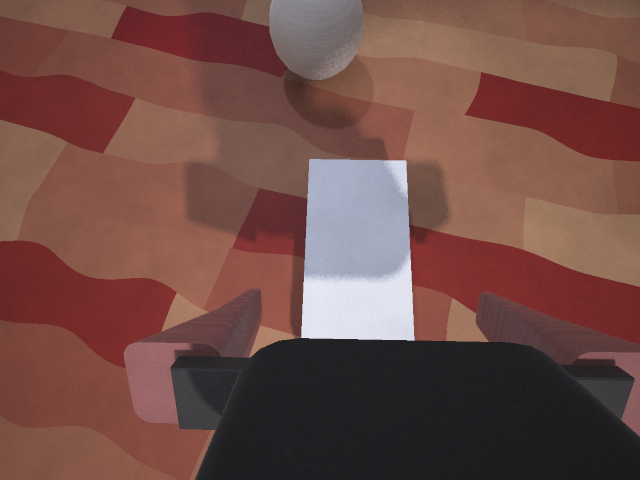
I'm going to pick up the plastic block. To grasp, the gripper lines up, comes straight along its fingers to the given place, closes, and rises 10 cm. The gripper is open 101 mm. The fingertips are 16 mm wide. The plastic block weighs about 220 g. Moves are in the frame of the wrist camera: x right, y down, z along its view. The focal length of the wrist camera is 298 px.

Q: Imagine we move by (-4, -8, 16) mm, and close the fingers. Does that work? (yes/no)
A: no

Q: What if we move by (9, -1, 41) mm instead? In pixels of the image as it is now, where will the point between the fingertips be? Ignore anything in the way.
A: (371, 289)

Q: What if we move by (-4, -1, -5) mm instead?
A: (361, 306)

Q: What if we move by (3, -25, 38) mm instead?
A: (363, 250)

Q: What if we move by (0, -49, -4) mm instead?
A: (370, 200)

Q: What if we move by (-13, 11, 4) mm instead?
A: (341, 327)

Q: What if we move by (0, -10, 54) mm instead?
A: (355, 271)

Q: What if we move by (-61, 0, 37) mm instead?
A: (256, 292)

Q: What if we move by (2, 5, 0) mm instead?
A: (372, 317)
